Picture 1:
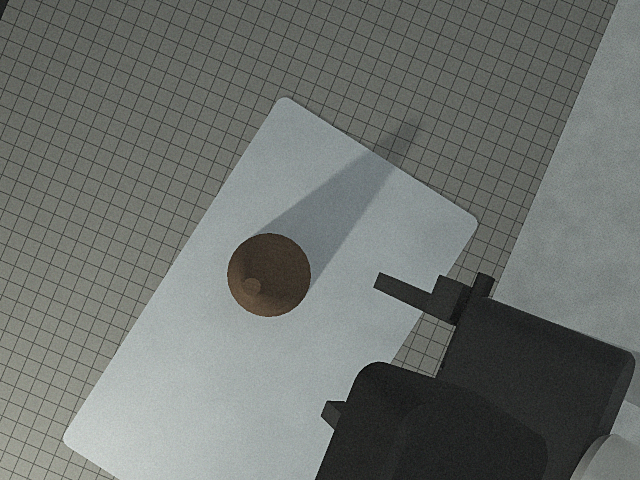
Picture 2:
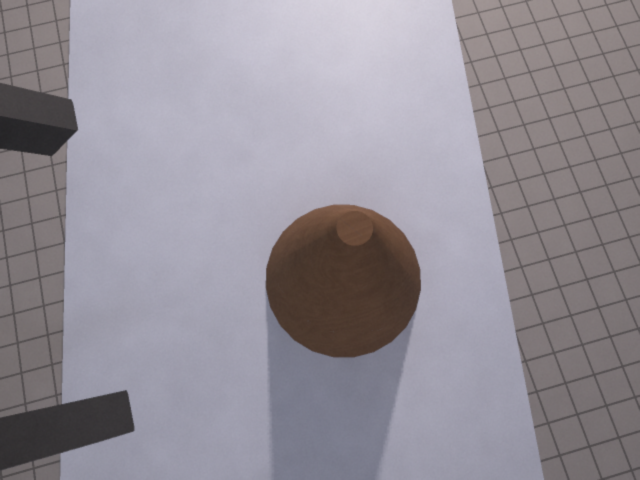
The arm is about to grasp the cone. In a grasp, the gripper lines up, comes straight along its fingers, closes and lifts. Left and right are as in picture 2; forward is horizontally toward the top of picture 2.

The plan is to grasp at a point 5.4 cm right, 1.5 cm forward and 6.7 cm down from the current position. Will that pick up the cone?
No.
